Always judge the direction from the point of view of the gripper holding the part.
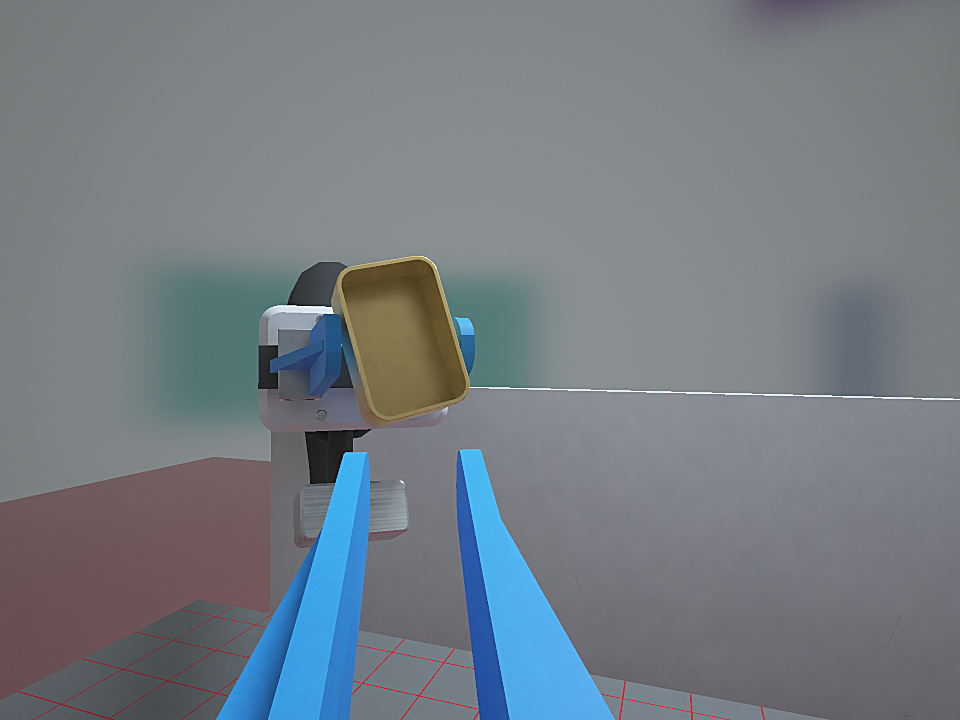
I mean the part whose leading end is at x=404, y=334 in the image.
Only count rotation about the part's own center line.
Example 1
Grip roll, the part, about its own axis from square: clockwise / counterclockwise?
clockwise
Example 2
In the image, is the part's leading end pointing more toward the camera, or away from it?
toward
